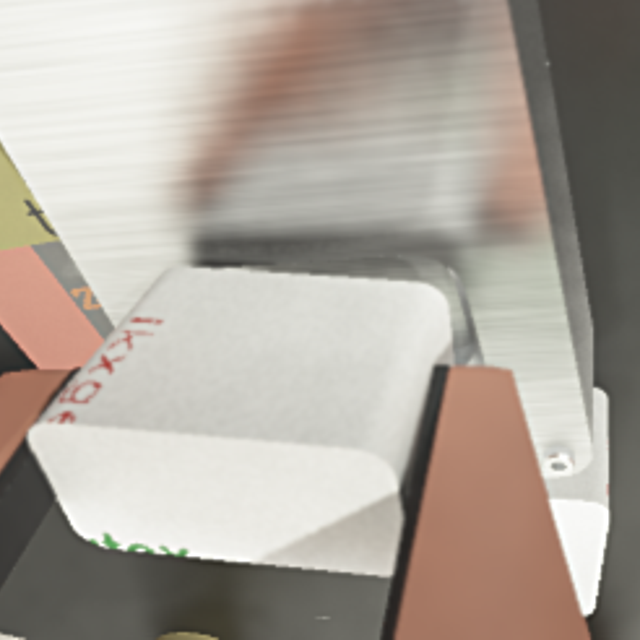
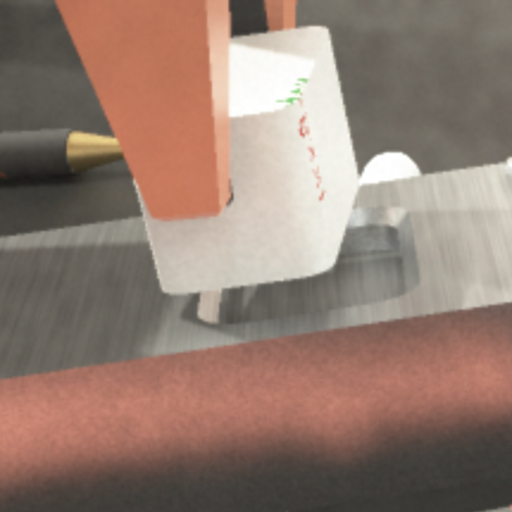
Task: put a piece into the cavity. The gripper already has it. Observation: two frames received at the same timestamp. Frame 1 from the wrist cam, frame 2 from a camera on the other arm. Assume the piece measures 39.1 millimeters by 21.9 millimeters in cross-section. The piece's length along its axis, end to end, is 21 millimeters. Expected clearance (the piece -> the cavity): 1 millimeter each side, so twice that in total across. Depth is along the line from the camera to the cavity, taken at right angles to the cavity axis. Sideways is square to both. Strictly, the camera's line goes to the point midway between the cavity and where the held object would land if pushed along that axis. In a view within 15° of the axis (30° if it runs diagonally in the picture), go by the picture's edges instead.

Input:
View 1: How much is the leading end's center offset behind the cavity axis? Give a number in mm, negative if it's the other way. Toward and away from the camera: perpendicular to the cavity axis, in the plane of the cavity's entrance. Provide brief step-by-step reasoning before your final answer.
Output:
View 1: leading end at [310, 335], cavity at [322, 334]
View 2: leading end at [265, 232], cavity at [309, 261]
Let g be the gap along the axis, d the offset away from view 1's camera, and s the offset to the right in view 1
s ≈ -1.4 mm
In view 1 it looks 0.5 mm out along the axis: 0.82 g + 0.58 d = 0.5
In view 2 it looks 4.6 mm out along the axis: 0.96 g - 0.16 d + 0.22 s = 4.6
Solving: g = 4.3 mm, d = -5.2 mm
Final answer: -5.2

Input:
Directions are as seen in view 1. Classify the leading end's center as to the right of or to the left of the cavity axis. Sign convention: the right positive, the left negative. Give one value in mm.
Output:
-1.4

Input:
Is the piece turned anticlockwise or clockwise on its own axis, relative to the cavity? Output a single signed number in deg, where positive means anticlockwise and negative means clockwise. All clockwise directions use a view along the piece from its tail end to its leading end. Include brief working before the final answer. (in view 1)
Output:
Across its leading end, its midline runs from [172, 325] to [452, 345]
Matched to the cavity, that would run from [178, 338] to [450, 332]
So it's rolled about 7° clockwise
Final answer: -7
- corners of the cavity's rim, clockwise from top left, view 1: [155, 284], [442, 263], [477, 381], [217, 395]
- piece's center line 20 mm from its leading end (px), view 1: [229, 492]
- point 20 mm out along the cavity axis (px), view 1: [259, 482]
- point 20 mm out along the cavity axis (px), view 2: [281, 110]
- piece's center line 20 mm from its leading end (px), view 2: [231, 83]
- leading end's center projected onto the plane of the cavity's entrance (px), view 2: [271, 263]
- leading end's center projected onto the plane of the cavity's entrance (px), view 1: [321, 309]

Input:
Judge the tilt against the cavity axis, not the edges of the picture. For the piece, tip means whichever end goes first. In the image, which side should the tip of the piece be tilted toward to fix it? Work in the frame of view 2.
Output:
Left

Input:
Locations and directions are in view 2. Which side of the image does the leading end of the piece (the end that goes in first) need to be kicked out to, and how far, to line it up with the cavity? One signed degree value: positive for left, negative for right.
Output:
2°

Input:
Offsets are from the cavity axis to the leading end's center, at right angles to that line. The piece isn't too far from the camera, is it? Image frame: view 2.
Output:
Yes, it is.

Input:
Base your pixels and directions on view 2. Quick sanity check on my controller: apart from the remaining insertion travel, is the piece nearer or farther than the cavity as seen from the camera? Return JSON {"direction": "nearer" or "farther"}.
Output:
{"direction": "farther"}
